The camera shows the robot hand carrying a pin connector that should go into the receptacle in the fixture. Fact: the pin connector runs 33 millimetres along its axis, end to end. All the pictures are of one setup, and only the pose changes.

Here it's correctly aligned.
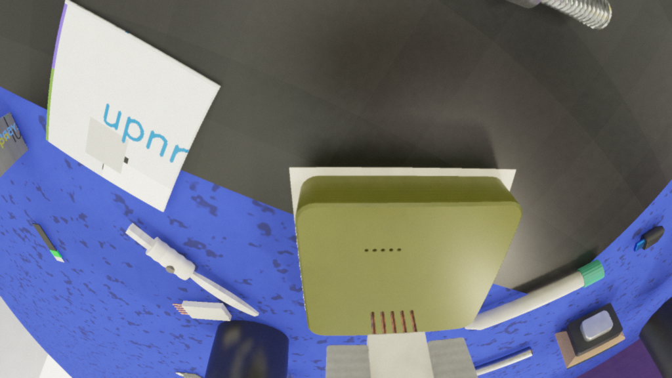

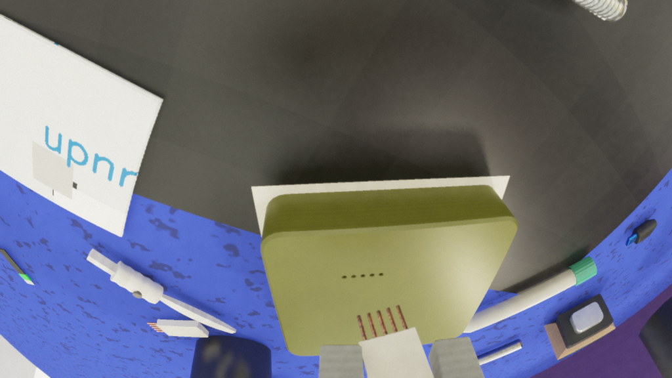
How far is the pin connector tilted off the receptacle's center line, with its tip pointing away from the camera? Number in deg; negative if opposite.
-5.5

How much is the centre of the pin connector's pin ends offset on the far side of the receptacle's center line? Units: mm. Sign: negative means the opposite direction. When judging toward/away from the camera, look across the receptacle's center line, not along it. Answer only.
0

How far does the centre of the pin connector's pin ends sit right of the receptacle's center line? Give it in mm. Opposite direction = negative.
2

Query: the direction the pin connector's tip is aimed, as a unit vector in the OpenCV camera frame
[-0.20, -0.62, 0.76]
